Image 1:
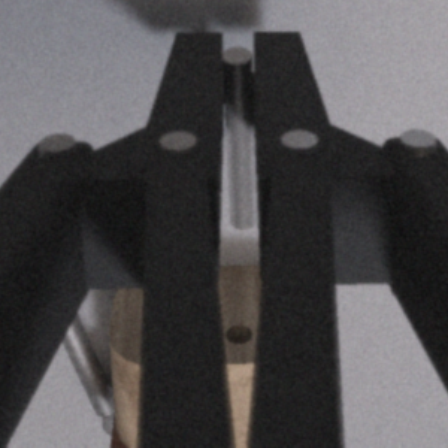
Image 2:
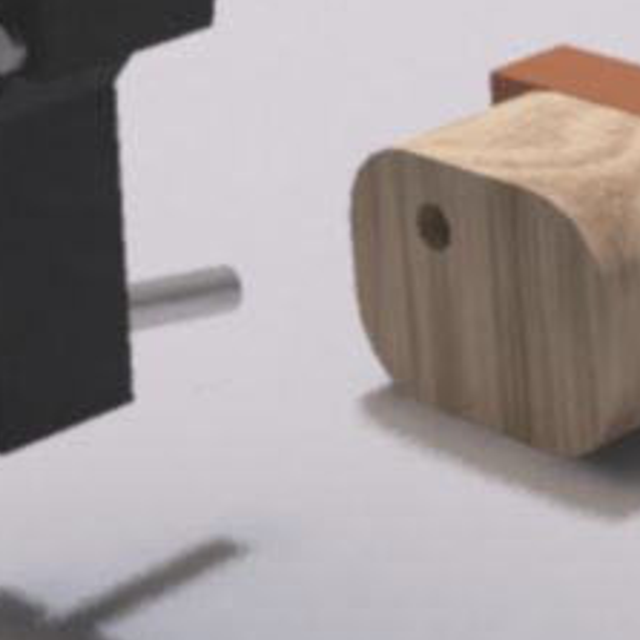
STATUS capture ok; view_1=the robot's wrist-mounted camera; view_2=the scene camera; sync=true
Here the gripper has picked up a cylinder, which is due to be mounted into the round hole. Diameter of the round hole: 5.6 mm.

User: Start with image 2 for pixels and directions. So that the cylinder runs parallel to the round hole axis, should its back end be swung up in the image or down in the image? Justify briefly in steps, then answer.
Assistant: Tip at (226, 288)
10 mm back along its center line: (152, 303)
If it were straight, that would be at (151, 318)
The difference has a component of 13.6 px up in the image
At about 9.83 px/mm, that's 13.6 / 9.83 = 1.4 mm
Its back end leans asin(1.4 / 10) = 8° that way, so its tip points down in the image
So: Down
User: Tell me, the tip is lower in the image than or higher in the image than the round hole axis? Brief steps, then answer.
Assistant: Tip at (226, 288), round hole at (433, 227)
Gap along the axis ≈ 28.1 mm
Pushed straight in, it lands at (426, 208)
Its miss has a component of 19.7 px up in the image
Scale that way ≈ 9.24 px/mm
Offset = 19.7 / 9.24 = 2.1 mm
So: Higher
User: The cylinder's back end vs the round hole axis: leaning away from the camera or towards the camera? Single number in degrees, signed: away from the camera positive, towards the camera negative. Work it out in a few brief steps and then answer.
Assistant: Tip at (226, 288)
10 mm back along its center line: (152, 303)
If it were straight, that would be at (151, 318)
The difference has a component of 5.6 px towards the camera
At about 5.33 px/mm, that's 5.6 / 5.33 = 1.1 mm
Its back end leans asin(1.1 / 10) = 6° that way, so its tip points away from the camera
So: -6
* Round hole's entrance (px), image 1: (239, 334)
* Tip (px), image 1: (243, 220)
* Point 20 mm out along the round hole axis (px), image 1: (238, 250)
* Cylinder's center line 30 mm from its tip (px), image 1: (238, 90)
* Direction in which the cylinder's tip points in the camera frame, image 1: [0.01, 0.87, 0.50]
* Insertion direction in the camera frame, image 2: [0.76, -0.27, 0.58]
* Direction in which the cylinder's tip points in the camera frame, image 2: [0.75, -0.11, 0.65]
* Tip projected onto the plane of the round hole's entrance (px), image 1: (244, 340)
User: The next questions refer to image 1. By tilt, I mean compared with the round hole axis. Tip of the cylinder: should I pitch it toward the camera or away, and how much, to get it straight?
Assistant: Toward, 10°
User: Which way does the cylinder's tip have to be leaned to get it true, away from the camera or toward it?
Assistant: Toward
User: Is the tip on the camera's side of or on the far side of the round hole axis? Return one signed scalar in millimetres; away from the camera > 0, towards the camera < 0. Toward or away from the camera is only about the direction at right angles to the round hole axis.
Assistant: -1.9
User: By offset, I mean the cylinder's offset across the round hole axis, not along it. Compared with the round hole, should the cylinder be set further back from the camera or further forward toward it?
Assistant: Further back
